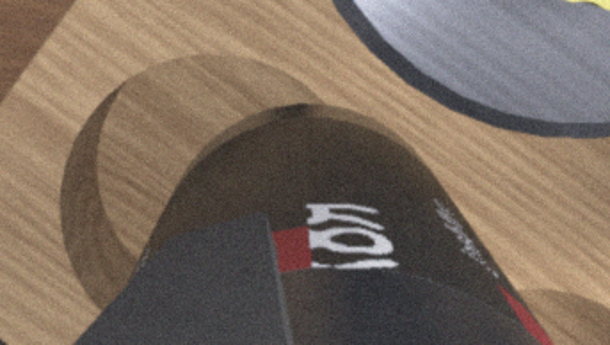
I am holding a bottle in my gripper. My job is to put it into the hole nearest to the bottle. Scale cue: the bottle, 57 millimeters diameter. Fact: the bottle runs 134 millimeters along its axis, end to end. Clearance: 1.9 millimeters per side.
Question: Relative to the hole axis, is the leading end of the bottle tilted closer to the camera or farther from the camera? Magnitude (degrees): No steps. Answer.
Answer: 3° farther
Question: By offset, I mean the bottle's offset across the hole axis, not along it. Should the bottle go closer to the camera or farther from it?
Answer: Closer
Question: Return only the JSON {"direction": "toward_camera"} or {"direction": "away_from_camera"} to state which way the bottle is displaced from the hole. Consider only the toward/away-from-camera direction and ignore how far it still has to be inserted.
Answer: {"direction": "away_from_camera"}
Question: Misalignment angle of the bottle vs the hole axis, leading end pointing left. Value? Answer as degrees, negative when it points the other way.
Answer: +1
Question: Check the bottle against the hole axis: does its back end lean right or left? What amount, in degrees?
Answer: 1° right
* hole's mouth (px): (212, 206)
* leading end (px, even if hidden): (307, 249)
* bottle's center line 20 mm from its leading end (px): (310, 285)
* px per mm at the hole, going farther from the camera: 5.1
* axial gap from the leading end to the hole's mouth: 3 mm
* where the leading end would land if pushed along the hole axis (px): (307, 243)
